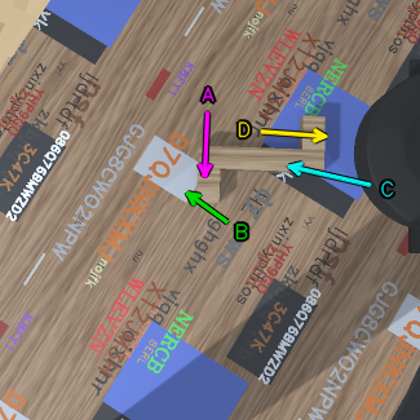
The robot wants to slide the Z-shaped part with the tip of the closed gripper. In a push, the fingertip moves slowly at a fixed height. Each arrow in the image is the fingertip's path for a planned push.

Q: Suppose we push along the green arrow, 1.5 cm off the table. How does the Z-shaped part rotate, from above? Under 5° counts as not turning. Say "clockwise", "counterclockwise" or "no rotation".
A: clockwise

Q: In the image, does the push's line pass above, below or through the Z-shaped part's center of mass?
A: Below it

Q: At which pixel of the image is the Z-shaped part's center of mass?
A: [260, 160]

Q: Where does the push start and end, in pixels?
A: From [226, 221] to [188, 193]
